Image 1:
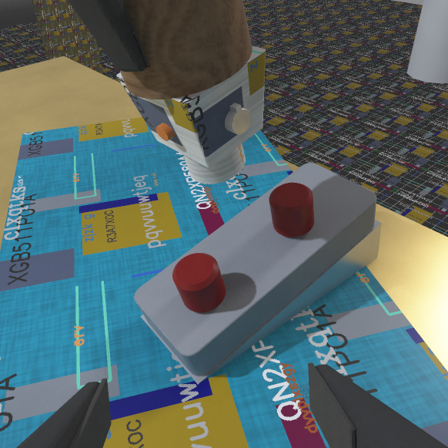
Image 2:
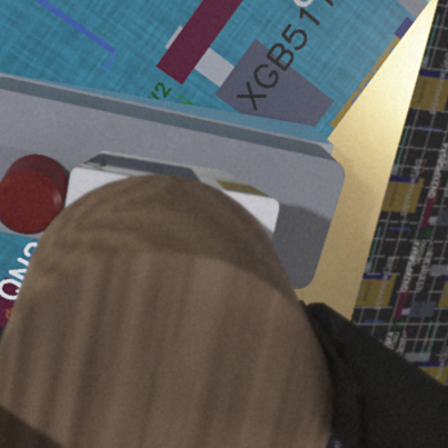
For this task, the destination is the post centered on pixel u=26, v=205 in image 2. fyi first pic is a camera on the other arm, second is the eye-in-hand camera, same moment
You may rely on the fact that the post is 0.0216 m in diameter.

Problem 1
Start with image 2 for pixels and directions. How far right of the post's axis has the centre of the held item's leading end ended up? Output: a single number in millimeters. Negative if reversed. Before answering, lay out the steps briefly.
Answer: Leading end at (150, 209), post at (26, 205)
Gap along the axis ≈ 27.5 mm
Pushed straight on, it lands at (148, 176)
Its miss has a component of 112.9 px right
Scale that way ≈ 3.2 px/mm
Offset = 112.9 / 3.2 = 35.3 mm
Answer: 35.3

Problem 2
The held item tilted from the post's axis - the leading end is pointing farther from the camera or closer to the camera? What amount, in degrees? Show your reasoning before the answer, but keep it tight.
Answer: Leading end at (150, 209)
50 mm back along its center line: (154, 301)
If it were straight, that would be at (156, 309)
The difference has a component of 8.1 px closer to the camera
At about 4.81 px/mm, that's 8.1 / 4.81 = 1.7 mm
Its rear end leans asin(1.7 / 50) = 2° that way, so its leading end points farther from the camera
Answer: 2° farther

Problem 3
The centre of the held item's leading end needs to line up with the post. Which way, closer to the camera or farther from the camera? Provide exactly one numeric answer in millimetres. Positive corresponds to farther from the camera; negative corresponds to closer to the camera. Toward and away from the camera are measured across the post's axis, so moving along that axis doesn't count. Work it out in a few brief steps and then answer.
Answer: Image 2: leading end at (150, 209), post at (26, 205)
Image 1: leading end at (217, 165), post at (194, 268)
Let g be the gap along the axis, d the offset away from image 2's camera, and s the offset to the right in image 2
s ≈ 35.2 mm
In image 2 it looks -11.8 mm out along the axis: 0.4 g + 0.89 d - 0.2 s = -11.8
In image 1 it looks 39.8 mm out along the axis: 0.65 g - 0.71 d + 0.27 s = 39.8
Solving: g = 27.3 mm, d = -17.6 mm
Answer: 17.6

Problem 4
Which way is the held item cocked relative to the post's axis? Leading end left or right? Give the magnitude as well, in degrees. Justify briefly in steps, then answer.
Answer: Leading end at (150, 209)
50 mm back along its center line: (154, 301)
If it were straight, that would be at (156, 309)
The difference has a component of 3.7 px left
At about 5.23 px/mm, that's 3.7 / 5.23 = 0.7 mm
Its rear end leans asin(0.7 / 50) = 1° that way, so its leading end points right
Answer: 1° right
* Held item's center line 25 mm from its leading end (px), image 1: (203, 118)
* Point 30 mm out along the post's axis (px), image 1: (176, 223)
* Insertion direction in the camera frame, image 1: [0.21, 0.67, 0.71]
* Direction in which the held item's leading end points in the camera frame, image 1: [0.24, 0.67, 0.70]
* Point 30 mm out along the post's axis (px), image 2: (6, 247)
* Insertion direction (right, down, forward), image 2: [-0.03, -0.23, 0.97]
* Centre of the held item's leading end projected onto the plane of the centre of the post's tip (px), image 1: (228, 207)

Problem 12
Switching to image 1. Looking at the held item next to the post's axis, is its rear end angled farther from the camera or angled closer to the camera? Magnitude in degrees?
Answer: 1° farther
